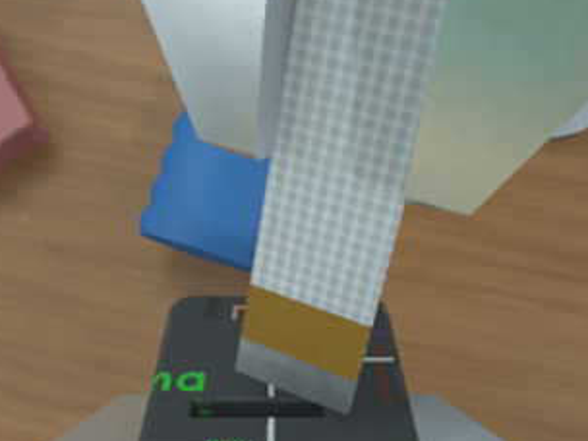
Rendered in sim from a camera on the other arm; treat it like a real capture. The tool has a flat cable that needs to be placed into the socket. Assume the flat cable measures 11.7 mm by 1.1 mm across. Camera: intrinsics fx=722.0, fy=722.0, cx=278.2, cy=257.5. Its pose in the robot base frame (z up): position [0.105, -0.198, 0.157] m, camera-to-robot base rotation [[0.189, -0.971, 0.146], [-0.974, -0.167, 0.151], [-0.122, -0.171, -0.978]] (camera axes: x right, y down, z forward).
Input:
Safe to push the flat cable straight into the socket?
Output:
No. Tilt the flat cable's rear end 9 degrees left, pivoting on its tip. Twist it 23 degrees counterclockwise, as seen from its rear end. Shift the flat cable 3 mm left. Then guide it straight in.
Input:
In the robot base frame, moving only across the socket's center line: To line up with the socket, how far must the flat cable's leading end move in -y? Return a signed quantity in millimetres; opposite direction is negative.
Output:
-3
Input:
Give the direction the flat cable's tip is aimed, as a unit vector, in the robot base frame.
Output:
[-0.80, 0.08, -0.60]
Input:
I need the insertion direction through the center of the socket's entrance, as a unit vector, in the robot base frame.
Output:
[-0.77, -0.07, -0.64]
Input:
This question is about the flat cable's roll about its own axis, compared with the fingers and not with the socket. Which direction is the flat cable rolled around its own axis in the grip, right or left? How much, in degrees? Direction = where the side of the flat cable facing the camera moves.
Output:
0 degrees
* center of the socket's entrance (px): (257, 407)
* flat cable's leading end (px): (291, 389)
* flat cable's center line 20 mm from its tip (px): (331, 203)
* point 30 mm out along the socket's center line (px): (252, 113)
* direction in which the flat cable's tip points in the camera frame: [-0.16, 0.86, 0.48]
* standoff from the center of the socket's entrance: 2 mm
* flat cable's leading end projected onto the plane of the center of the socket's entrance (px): (291, 407)
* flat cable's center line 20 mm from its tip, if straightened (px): (294, 202)
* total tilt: 9 degrees
